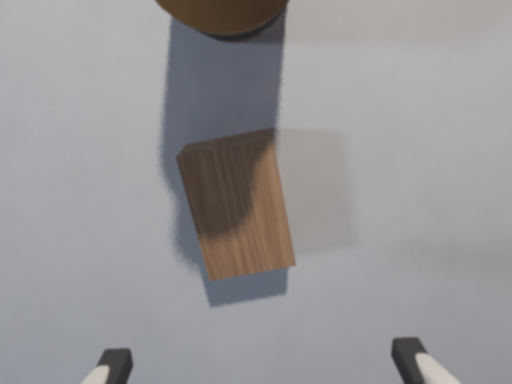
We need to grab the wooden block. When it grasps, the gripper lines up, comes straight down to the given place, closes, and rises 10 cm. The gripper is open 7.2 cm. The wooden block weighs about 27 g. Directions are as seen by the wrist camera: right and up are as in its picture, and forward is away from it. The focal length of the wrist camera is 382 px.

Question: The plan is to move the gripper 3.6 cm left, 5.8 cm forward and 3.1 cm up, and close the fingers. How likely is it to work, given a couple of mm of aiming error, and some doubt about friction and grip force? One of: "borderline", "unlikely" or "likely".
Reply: unlikely
